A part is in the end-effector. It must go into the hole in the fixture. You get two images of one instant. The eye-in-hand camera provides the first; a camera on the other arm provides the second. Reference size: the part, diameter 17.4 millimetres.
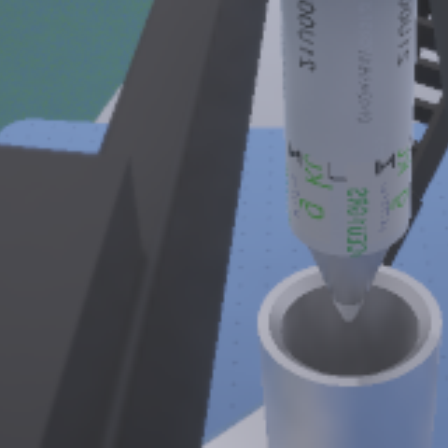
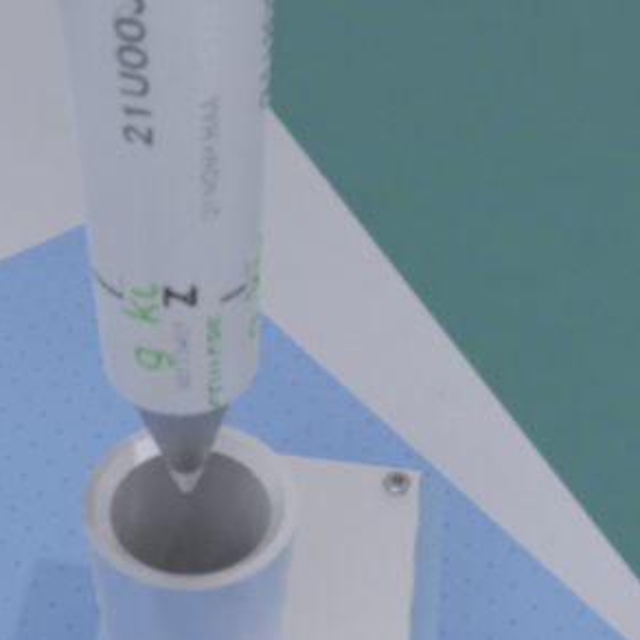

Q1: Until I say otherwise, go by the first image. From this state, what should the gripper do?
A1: It's lined up and straight, so guide it straight in.
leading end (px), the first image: (348, 317)
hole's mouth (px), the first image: (349, 320)
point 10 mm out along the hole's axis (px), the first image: (349, 278)
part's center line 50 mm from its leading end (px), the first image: (348, 61)
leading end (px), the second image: (186, 487)
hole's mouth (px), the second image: (190, 501)
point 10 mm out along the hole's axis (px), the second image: (188, 449)
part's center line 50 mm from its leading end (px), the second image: (170, 122)
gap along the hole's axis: 2 mm
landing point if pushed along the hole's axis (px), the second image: (187, 495)
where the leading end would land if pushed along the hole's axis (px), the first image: (348, 324)
